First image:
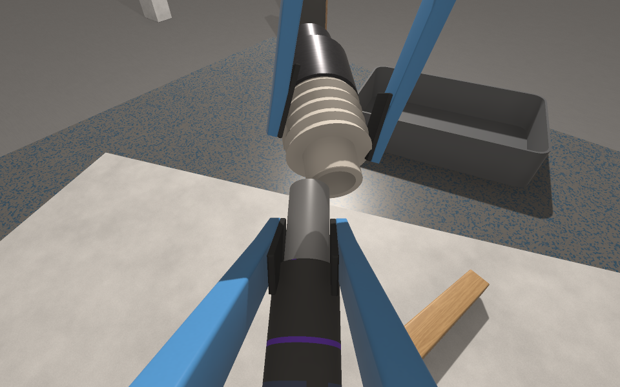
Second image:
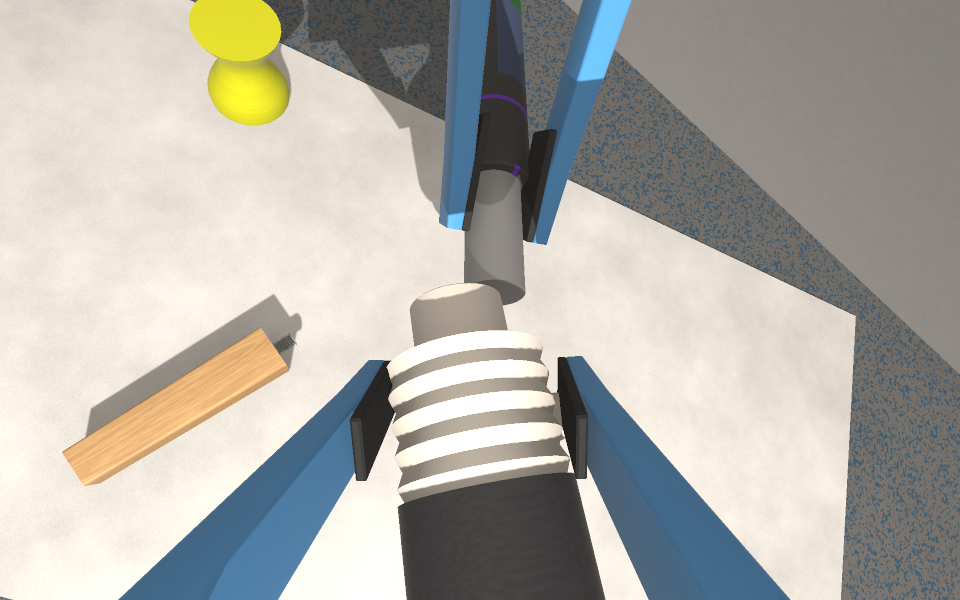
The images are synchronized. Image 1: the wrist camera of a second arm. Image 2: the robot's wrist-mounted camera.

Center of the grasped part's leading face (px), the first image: (335, 183)
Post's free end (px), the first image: (309, 190)
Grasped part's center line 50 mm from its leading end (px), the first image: (318, 101)
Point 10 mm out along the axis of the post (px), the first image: (310, 171)
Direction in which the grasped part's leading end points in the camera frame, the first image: [0.13, 0.84, -0.52]
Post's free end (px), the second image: (494, 293)
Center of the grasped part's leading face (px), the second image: (455, 304)
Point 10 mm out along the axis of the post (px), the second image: (495, 328)
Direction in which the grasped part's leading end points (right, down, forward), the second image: [-0.17, -0.89, 0.42]
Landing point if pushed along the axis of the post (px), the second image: (455, 289)
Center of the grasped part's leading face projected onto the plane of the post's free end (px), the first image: (335, 192)
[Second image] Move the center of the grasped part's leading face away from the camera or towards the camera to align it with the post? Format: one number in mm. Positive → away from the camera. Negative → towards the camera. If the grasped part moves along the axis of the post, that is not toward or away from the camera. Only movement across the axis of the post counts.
2.4
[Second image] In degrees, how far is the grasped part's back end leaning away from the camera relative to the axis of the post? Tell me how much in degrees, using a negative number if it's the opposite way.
-1
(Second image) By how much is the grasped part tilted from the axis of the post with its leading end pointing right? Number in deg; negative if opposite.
-10
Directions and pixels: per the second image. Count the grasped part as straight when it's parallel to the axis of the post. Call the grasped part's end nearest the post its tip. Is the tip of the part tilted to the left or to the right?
The tip is tilted to the left.
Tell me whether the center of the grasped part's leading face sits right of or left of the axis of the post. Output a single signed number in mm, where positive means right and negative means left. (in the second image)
-10.4
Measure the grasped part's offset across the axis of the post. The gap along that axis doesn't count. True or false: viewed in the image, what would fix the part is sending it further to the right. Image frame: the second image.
True
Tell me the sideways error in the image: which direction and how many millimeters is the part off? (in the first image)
Right, 10.6 mm
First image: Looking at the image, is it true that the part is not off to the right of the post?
No
